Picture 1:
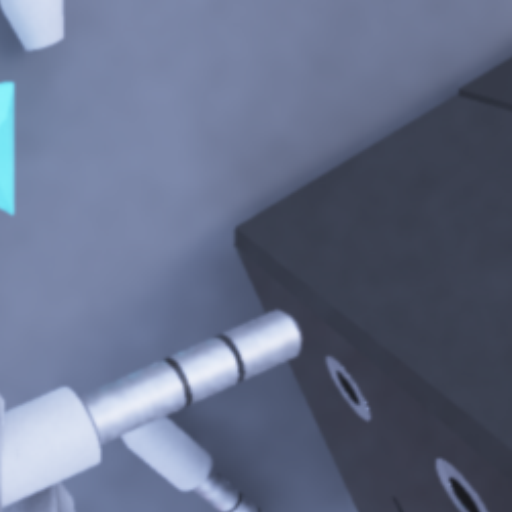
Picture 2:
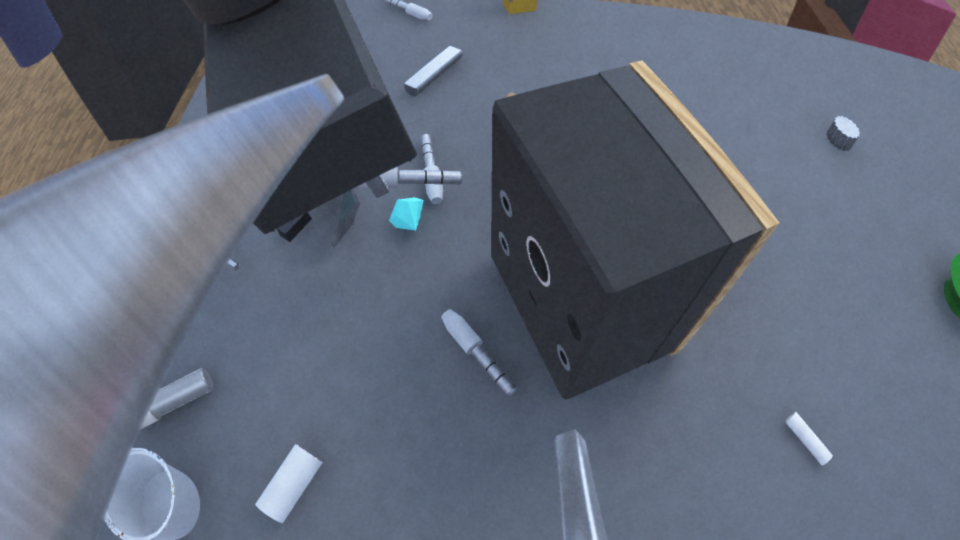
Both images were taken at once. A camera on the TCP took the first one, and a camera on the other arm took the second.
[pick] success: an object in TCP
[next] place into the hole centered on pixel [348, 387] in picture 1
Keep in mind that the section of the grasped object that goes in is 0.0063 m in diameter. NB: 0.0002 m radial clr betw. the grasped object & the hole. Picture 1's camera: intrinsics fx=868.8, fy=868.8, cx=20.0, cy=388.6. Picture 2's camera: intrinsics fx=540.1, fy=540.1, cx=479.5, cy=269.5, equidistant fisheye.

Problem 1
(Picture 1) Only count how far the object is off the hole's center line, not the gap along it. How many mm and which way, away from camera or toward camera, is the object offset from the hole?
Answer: 34 mm toward the camera.
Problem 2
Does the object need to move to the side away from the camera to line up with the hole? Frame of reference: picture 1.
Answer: Yes
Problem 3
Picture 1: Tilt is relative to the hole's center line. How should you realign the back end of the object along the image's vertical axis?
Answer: Tilt it down
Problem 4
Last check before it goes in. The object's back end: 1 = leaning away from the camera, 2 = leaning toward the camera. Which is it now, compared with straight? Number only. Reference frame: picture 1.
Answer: 2
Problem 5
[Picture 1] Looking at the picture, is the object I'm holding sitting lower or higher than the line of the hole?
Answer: higher
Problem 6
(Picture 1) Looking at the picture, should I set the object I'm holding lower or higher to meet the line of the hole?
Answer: lower
